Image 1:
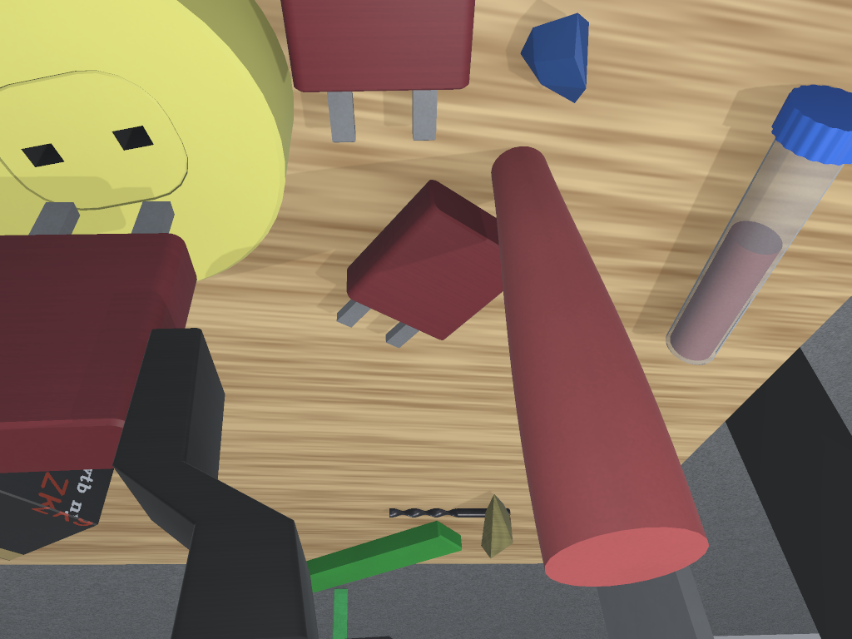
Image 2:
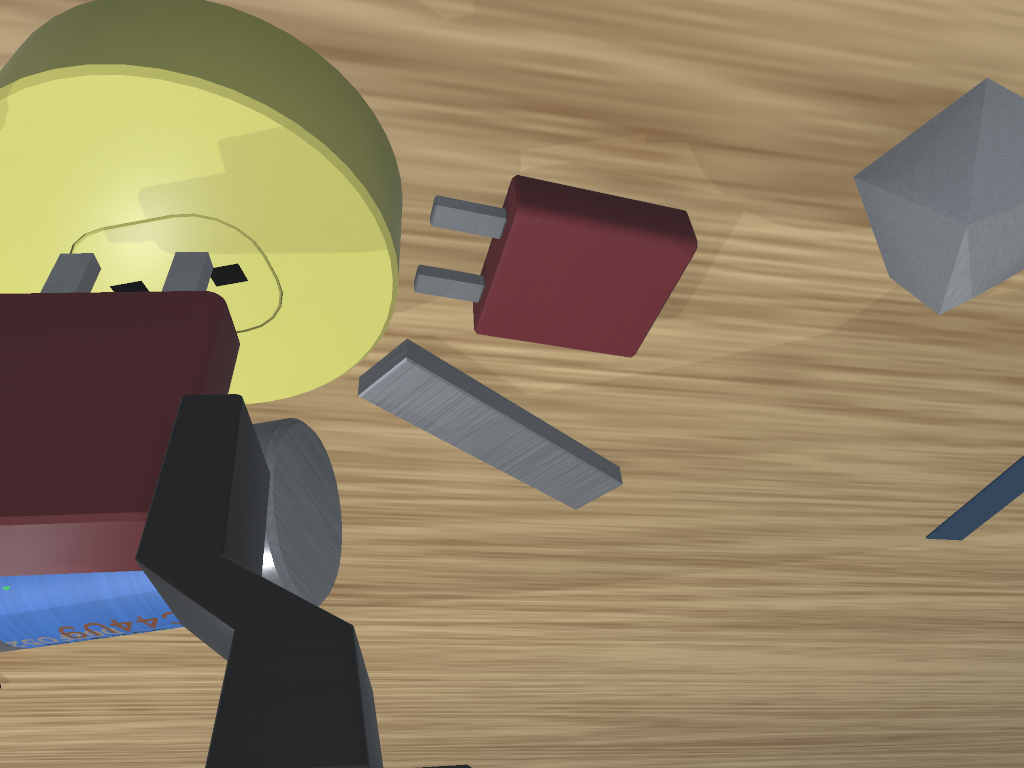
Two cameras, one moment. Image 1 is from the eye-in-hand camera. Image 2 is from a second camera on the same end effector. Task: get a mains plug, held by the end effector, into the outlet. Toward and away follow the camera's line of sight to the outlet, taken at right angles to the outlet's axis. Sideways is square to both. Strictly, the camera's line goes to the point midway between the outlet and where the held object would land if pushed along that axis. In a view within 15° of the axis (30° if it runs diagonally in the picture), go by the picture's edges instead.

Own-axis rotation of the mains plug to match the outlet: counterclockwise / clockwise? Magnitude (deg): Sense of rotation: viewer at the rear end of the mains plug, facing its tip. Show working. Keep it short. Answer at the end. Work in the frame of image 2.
Across its tip, its midline runs from (65, 259) to (211, 258)
Matched to the outlet, that would run from (72, 270) to (205, 246)
So it's rolled about 12° clockwise
Answer: counterclockwise, 12°
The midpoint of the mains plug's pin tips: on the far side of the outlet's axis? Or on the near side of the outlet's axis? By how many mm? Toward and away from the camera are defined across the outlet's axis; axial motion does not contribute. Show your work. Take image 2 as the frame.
Image 2: tip at (138, 258), outlet at (179, 283)
Image 1: tip at (111, 207), outlet at (87, 146)
Let g be the gap along the axis, d the offset away from image 2's camera, and s the offset to the right in image 2
s ≈ -8.7 mm
In image 2 it looks -2.1 mm out along the axis: 0.7 g + 0.71 d + 0.02 s = -2.1
In image 1 it looks 10.2 mm out along the axis: 0.64 g - 0.76 d + 0.1 s = 10.2
Solving: g = 6.5 mm, d = -9.1 mm
Answer: near side, 9.1 mm
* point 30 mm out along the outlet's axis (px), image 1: (43, 233)
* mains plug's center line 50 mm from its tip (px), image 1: (40, 379)
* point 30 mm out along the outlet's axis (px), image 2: (144, 387)
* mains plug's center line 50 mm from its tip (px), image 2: (55, 464)
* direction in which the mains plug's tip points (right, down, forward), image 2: [-0.07, -0.75, 0.65]
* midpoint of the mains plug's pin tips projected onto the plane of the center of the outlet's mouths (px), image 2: (147, 238)
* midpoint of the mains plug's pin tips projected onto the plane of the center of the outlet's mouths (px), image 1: (118, 190)
